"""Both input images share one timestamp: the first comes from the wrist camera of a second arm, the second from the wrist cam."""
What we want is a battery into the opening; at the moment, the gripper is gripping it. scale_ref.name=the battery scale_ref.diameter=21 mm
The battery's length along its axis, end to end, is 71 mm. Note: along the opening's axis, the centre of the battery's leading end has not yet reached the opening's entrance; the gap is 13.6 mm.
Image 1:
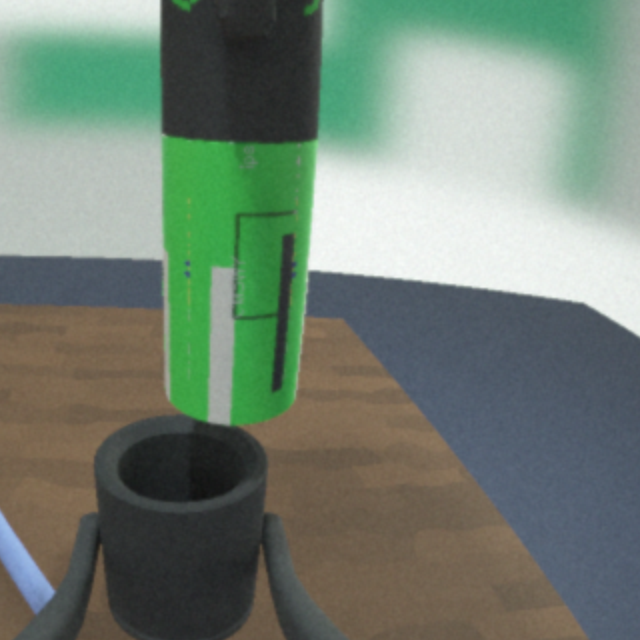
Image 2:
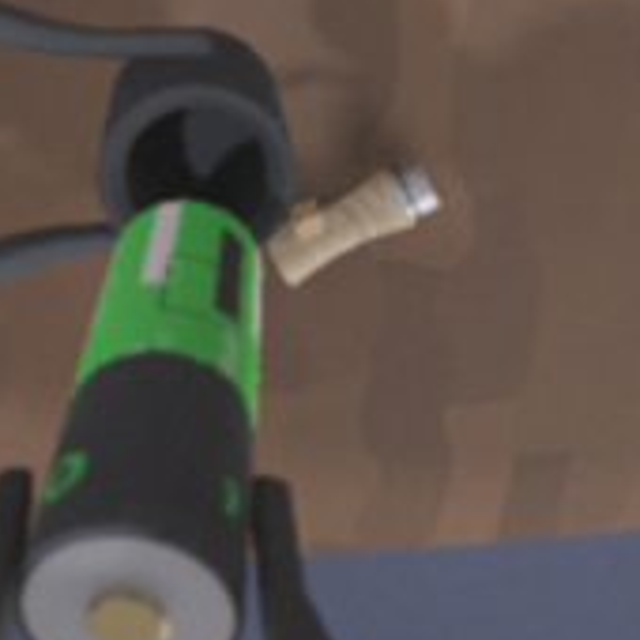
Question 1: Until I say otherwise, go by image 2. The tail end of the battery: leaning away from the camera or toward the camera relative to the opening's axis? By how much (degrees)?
0 degrees
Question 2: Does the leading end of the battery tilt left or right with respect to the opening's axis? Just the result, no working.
Right
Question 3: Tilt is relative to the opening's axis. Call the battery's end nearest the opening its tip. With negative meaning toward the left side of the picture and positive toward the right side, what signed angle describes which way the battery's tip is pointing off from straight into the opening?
+4°
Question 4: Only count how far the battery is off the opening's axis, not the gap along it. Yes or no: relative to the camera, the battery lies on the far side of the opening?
Yes
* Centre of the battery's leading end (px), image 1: (230, 389)
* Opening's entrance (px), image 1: (181, 456)
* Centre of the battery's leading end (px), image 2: (187, 268)
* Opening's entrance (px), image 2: (196, 181)
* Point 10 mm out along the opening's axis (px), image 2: (197, 207)
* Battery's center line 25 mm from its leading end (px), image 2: (171, 359)
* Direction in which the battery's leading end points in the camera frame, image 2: [0.10, -0.42, 0.90]
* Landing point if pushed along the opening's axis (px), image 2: (187, 229)
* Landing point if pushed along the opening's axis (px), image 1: (227, 460)
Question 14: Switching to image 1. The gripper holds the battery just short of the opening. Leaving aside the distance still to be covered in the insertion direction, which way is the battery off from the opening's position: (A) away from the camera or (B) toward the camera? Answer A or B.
B
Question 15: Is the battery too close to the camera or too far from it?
Too close
